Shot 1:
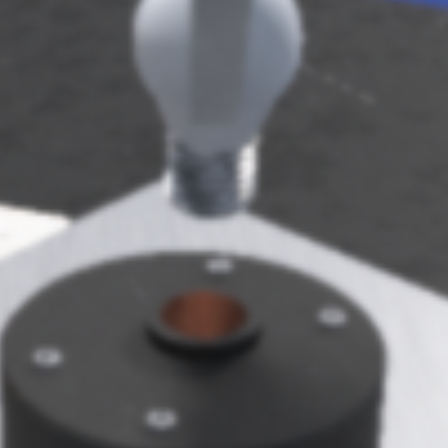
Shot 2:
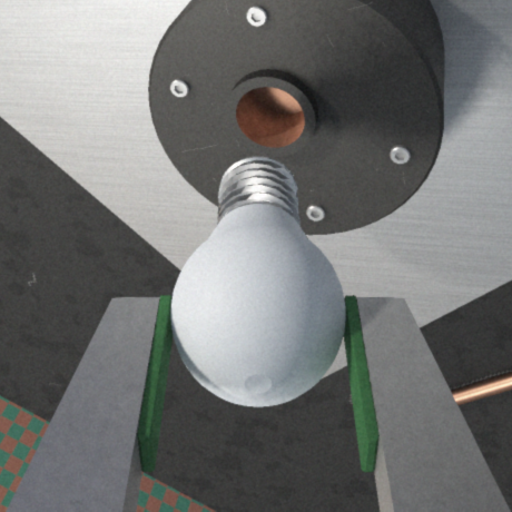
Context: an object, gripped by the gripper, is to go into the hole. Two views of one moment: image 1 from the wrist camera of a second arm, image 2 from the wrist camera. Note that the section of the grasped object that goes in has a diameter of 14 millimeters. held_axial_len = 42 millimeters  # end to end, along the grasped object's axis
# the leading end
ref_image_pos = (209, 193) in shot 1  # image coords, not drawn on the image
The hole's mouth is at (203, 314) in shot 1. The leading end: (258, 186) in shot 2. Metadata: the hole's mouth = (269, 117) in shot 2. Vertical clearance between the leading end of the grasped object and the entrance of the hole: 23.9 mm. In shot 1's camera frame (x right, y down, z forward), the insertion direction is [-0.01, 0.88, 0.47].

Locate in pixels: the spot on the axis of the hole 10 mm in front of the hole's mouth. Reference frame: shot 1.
(205, 261)
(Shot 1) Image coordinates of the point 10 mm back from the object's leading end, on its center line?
(212, 143)
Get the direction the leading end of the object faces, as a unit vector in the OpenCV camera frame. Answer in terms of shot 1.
[-0.02, 0.75, 0.66]
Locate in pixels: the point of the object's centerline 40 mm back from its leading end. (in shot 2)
(258, 373)
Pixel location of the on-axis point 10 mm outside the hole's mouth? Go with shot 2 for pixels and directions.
(258, 143)
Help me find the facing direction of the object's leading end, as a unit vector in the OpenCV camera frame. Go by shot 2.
[0.00, -0.47, 0.88]
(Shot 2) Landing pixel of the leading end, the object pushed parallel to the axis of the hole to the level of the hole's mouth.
(284, 117)
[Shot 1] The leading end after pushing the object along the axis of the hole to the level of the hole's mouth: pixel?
(206, 324)
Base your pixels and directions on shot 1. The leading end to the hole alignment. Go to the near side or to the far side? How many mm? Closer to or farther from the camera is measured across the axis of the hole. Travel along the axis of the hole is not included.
far side, 3 mm
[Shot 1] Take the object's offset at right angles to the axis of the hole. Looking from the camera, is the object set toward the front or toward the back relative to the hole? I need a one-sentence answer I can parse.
It is set toward the front.
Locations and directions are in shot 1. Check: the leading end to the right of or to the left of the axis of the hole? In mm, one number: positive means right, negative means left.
1
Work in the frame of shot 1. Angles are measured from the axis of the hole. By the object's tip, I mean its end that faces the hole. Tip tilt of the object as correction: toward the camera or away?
As correction, the tip should be tilted 13° toward the camera.
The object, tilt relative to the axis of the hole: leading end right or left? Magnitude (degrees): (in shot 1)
left, 1°
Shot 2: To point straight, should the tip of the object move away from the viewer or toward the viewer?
toward
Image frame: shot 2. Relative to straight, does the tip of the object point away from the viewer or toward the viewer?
away
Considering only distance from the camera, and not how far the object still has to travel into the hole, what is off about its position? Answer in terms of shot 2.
It is too close to the camera
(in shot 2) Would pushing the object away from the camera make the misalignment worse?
No
